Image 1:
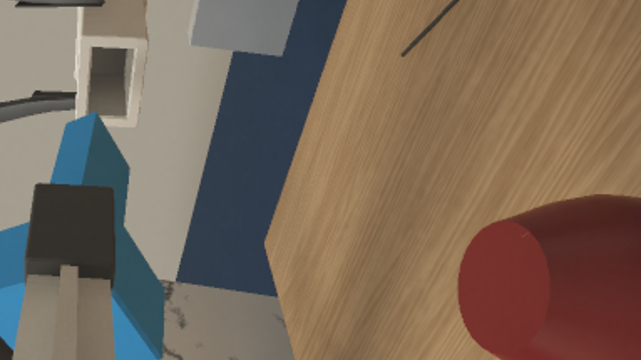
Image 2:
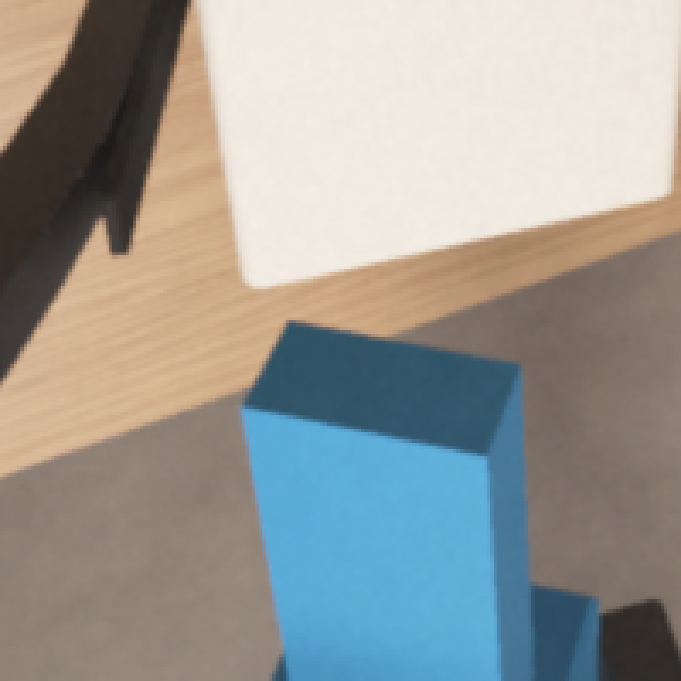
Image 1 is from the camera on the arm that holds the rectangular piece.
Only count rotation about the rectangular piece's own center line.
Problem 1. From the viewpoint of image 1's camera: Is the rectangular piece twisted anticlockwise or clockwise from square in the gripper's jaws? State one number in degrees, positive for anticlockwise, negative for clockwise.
31.4

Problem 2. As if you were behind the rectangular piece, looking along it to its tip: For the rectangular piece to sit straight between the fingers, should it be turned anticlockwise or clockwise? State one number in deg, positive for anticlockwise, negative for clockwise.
-31.4

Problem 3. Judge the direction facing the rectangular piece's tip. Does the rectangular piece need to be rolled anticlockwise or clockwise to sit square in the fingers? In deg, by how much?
anticlockwise, 31.4°

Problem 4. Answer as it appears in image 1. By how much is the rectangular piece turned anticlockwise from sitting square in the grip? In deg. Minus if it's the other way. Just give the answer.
31.4
